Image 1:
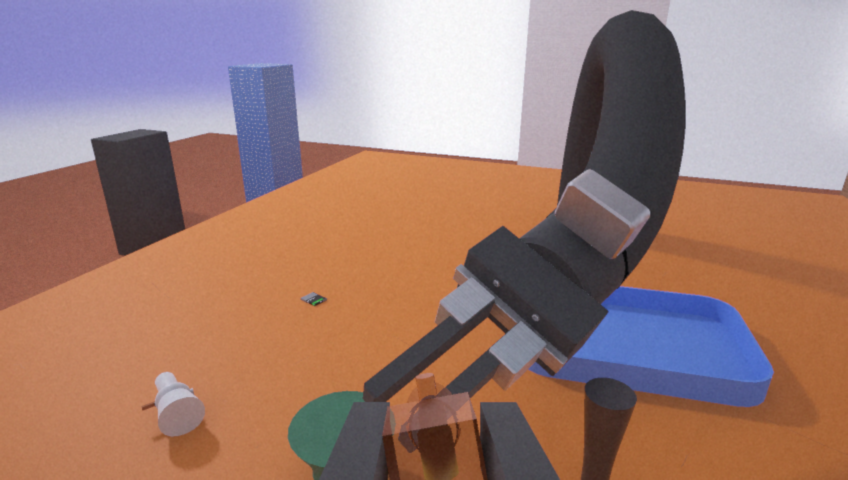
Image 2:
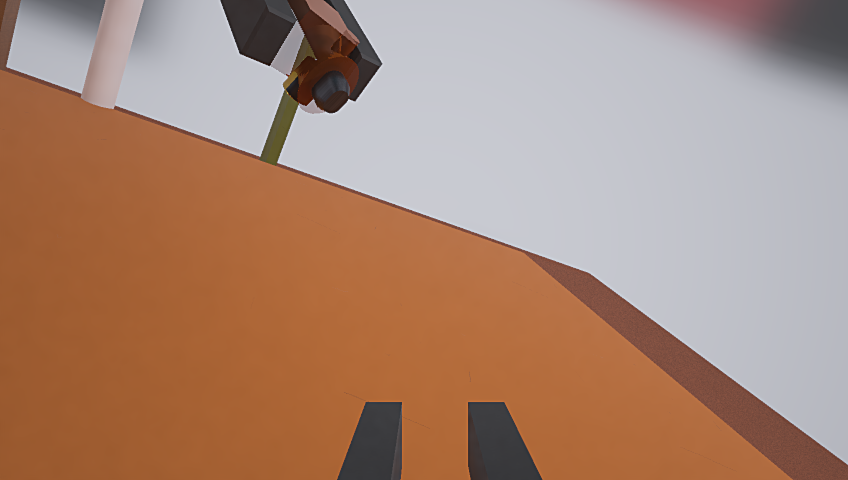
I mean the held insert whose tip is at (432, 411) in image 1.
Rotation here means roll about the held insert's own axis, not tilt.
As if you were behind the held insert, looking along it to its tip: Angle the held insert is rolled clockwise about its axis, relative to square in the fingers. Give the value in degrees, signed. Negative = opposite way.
-10
